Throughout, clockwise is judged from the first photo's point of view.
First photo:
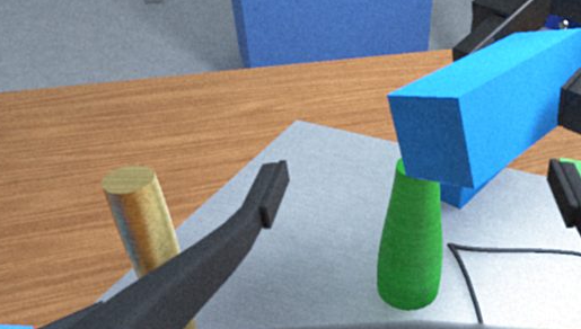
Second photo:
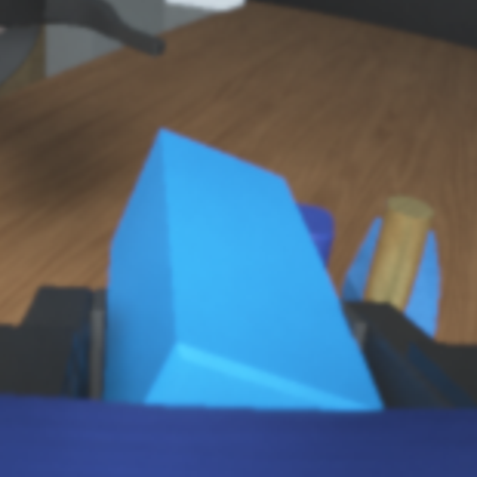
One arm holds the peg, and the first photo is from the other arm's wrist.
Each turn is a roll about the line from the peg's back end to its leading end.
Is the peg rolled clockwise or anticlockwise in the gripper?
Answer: Anticlockwise
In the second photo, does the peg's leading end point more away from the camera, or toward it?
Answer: Away
